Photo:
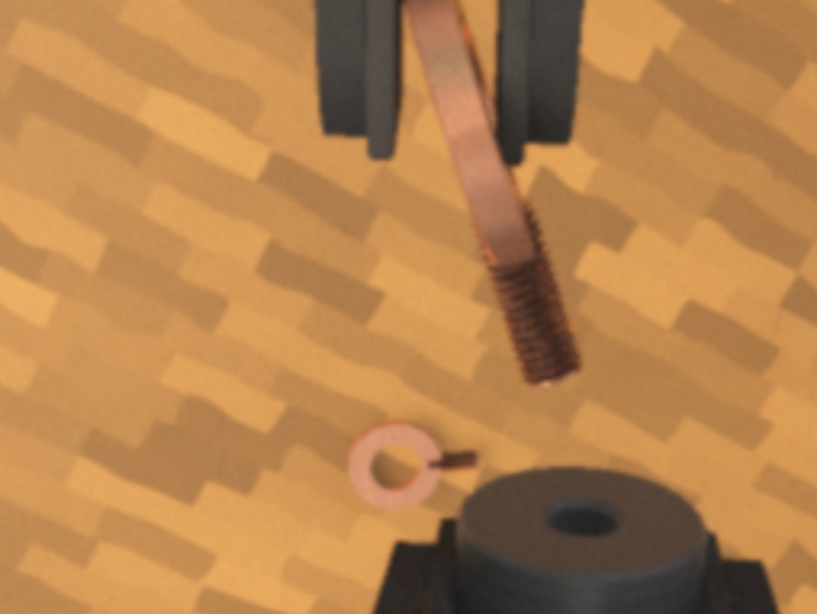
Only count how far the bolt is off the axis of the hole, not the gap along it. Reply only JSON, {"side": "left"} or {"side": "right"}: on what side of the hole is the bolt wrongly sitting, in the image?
{"side": "left"}
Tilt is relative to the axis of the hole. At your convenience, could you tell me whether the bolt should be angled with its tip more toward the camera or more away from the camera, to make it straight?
Away
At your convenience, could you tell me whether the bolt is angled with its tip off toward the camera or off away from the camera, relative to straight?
Toward
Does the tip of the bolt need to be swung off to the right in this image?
No.
